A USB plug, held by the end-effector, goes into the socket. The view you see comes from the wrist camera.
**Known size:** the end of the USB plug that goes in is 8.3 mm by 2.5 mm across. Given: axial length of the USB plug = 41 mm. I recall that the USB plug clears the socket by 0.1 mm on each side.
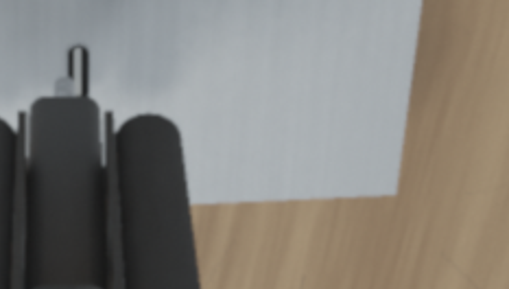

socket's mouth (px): [78, 75]
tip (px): [64, 105]
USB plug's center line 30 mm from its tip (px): [65, 259]
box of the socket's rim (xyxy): [67, 45, 89, 104]
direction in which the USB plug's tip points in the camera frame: [0.00, -0.51, 0.86]
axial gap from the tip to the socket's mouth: 6.7 mm
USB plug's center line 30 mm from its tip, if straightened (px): [89, 258]
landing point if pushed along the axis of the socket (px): [59, 76]
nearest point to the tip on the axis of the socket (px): [83, 103]
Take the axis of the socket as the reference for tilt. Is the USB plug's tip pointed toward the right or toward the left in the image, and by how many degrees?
Toward the right, 4°
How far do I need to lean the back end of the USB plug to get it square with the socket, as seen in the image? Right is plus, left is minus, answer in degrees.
4°
